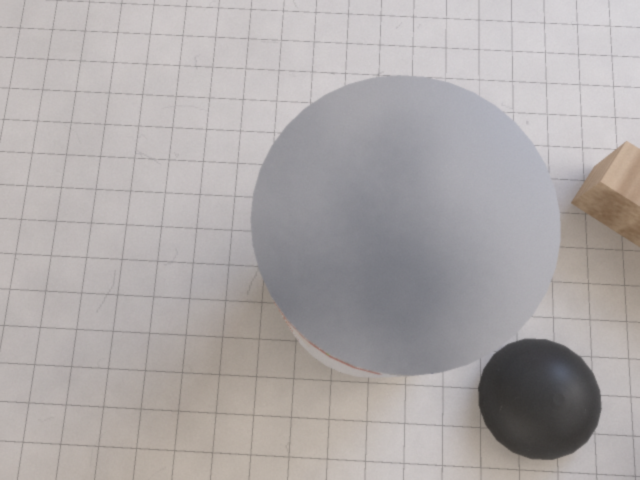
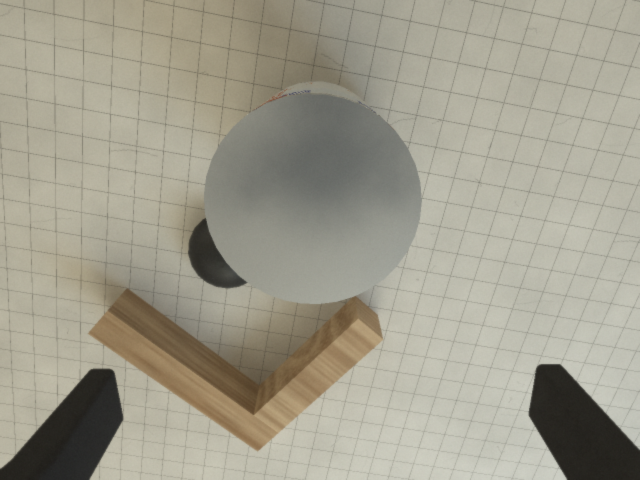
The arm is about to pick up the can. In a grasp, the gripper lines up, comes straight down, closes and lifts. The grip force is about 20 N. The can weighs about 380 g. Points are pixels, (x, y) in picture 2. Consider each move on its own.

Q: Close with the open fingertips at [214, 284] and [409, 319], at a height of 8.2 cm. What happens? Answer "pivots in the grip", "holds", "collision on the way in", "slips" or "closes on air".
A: closes on air

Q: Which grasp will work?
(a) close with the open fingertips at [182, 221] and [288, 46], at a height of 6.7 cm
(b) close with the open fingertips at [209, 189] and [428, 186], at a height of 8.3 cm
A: (b)

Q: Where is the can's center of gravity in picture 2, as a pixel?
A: [314, 172]

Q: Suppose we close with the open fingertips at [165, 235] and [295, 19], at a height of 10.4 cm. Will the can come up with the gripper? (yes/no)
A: no

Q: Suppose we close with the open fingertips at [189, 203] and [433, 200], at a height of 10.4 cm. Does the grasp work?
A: Yes.

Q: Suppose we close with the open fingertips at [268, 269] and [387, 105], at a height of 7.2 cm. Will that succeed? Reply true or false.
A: true

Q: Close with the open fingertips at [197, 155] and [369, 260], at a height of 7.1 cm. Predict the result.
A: It's held firmly, and lifts cleanly.

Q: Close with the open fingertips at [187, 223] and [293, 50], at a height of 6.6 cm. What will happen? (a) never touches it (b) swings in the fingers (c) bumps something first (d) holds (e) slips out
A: e

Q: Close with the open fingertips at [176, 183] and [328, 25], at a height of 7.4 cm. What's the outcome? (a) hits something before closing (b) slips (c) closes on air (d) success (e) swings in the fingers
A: b

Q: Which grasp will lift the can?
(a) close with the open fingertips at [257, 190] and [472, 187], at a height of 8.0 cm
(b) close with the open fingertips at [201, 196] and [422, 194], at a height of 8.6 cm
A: (b)

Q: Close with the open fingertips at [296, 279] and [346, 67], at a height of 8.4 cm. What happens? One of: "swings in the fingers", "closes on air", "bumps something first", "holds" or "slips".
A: holds
